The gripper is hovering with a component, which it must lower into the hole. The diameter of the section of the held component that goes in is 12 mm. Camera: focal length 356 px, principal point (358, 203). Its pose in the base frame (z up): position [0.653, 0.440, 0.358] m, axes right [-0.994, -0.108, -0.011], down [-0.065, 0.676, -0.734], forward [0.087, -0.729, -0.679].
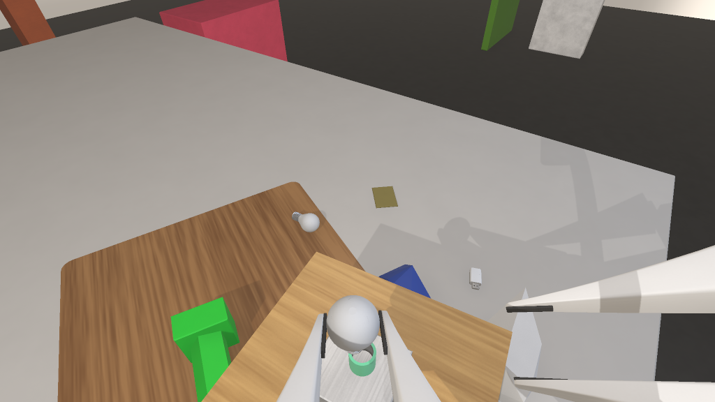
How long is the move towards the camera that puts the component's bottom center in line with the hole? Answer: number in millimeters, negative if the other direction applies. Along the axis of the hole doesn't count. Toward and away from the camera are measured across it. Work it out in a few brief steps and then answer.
Bottom at (353, 343), hole at (362, 351)
Gap along the axis ≈ 10.8 mm
Pushed straight in, it lands at (354, 352)
Its miss has a component of 0.9 px nearer to the camera
Scale that way ≈ 1.75 px/mm
Offset = 0.9 / 1.75 = 0.5 mm
Answer: -0.5

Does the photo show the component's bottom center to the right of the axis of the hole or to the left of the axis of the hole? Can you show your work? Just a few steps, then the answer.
Bottom at (353, 343), hole at (362, 351)
Gap along the axis ≈ 10.8 mm
Pushed straight in, it lands at (354, 352)
Its miss has a component of 8.1 px to the left
Scale that way ≈ 1.78 px/mm
Offset = 8.1 / 1.78 = 4.6 mm
Answer: left

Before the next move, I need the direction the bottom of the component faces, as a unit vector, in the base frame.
[0.02, -0.09, -1.00]

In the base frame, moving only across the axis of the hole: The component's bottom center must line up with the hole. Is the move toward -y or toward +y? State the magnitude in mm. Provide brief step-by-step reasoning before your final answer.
Move to the right ≈ 4.5 mm, along [-0.99, -0.13, 0.00]
Move further from the camera ≈ 0.5 mm, along [0.13, -0.99, 0.00]
y: 4.5 × -0.13 + 0.5 × -0.99 = -1.1 mm
Answer: -y, 1.1 mm

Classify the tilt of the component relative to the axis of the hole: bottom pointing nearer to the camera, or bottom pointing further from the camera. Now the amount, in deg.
further, 5°

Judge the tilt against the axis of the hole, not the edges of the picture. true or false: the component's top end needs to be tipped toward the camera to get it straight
false

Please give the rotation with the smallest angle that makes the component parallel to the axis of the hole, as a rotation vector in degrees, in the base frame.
[5, 1, 0]

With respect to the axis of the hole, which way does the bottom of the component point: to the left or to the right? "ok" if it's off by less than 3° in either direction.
ok

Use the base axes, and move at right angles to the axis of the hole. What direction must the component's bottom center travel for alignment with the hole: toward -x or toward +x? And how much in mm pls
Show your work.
Move to the right ≈ 4.5 mm, along [-0.99, -0.13, 0.00]
Move further from the camera ≈ 0.5 mm, along [0.13, -0.99, 0.00]
x: 4.5 × -0.99 + 0.5 × 0.13 = -4.4 mm
Answer: -x, 4.4 mm
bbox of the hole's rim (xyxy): [351, 340, 373, 362]
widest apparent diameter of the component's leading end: 21 px
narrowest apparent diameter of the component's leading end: 21 px
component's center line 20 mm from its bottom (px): (353, 328)
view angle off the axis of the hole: 25°
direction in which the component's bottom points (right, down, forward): [0.00, 0.67, 0.74]
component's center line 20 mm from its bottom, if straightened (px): (353, 325)
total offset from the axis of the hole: 4.6 mm
